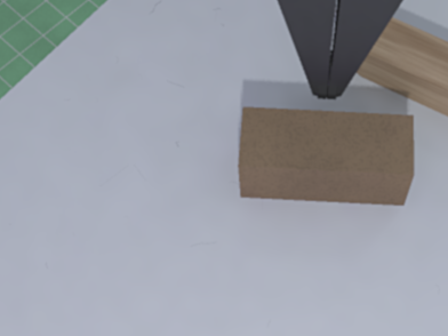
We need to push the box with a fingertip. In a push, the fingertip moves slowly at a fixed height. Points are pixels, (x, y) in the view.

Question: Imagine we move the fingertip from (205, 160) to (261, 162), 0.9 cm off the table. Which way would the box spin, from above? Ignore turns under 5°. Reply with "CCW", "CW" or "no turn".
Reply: no turn
